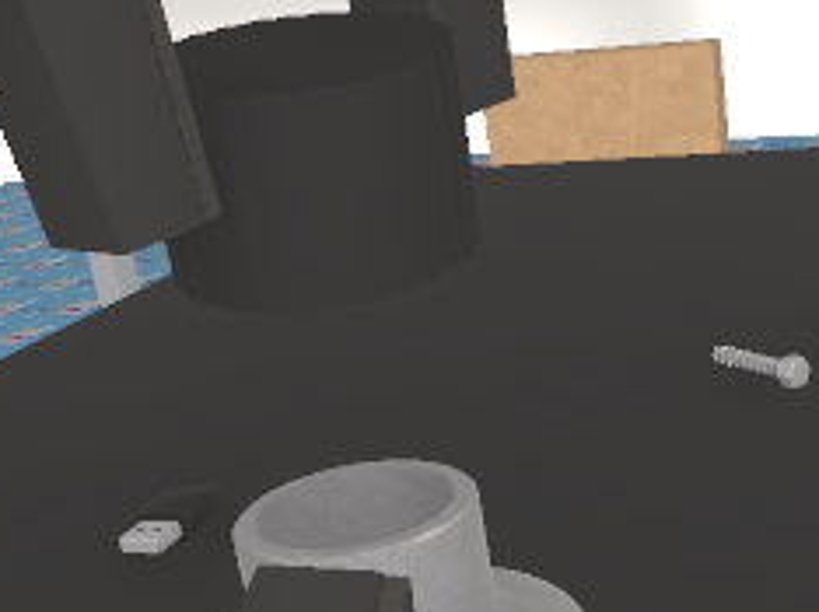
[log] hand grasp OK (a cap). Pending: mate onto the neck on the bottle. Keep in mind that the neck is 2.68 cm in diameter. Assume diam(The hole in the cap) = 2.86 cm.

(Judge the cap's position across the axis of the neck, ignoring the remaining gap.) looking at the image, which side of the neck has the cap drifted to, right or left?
right

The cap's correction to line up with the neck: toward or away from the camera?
Toward

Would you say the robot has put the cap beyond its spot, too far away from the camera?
Yes

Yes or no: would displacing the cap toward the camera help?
Yes

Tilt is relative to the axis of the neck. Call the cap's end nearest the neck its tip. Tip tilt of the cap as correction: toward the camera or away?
As correction, the tip should be tilted 8° toward the camera.
